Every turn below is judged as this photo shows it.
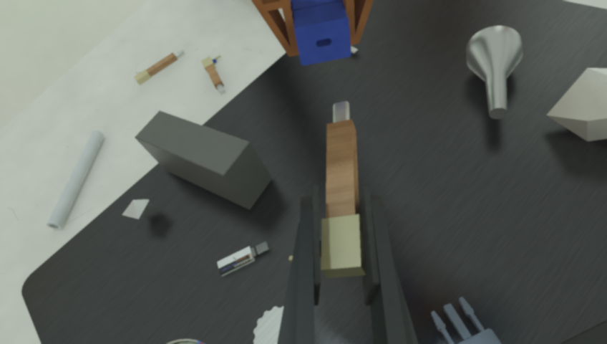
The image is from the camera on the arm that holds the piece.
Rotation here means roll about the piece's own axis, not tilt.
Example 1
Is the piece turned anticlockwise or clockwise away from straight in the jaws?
Anticlockwise

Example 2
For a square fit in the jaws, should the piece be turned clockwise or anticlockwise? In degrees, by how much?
19° clockwise
